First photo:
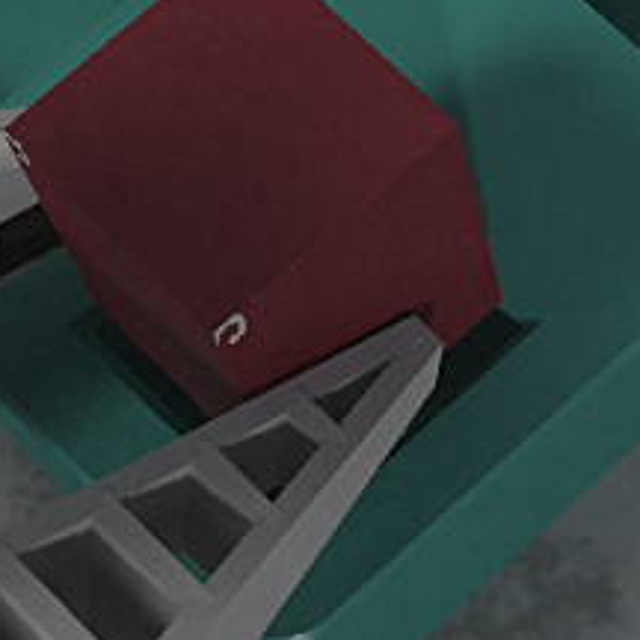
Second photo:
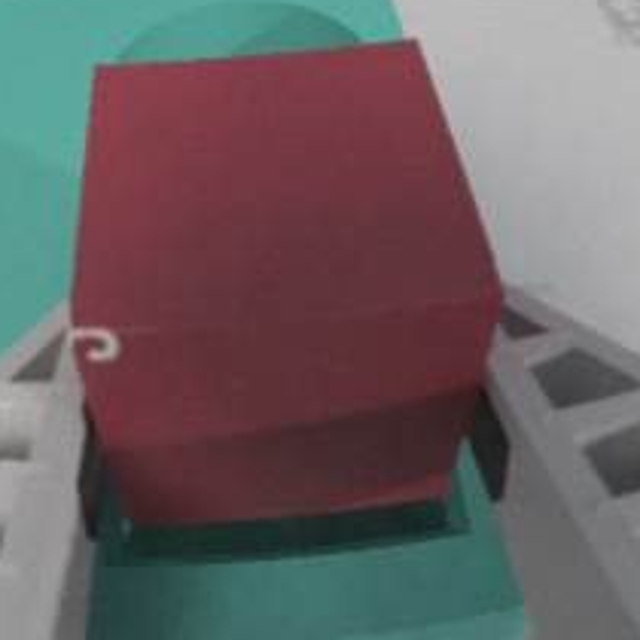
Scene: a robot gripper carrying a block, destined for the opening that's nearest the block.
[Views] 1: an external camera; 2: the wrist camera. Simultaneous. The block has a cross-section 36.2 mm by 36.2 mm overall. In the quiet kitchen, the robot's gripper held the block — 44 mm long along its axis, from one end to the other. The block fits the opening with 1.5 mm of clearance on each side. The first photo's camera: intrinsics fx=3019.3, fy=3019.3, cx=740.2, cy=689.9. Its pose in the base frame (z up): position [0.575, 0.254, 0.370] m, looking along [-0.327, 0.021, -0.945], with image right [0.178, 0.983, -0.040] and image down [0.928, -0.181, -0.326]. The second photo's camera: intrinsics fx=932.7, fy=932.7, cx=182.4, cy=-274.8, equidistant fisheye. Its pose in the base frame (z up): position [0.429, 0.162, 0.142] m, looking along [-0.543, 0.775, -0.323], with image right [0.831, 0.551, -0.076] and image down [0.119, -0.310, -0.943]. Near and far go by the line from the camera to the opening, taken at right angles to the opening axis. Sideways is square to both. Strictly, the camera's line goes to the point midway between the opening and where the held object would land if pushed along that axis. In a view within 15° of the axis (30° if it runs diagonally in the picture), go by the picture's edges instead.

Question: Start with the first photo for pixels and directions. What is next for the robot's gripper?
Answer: It's lined up and straight, so guide it straight in.
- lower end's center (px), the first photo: [299, 302]
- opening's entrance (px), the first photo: [304, 323]
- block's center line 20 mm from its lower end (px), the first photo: [269, 227]
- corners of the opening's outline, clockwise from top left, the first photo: [88, 325], [316, 130], [522, 321], [292, 525]
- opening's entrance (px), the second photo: [275, 415]
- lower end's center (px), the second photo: [276, 393]
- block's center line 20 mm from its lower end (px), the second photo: [274, 309]
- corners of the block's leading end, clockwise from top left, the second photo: [135, 294], [394, 272], [445, 495], [128, 524]
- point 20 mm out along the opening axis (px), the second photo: [274, 337]
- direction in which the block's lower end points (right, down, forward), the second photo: [0.08, 0.94, 0.32]
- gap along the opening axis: 6 mm
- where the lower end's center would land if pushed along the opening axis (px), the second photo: [276, 413]
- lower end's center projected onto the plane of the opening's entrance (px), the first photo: [307, 322]
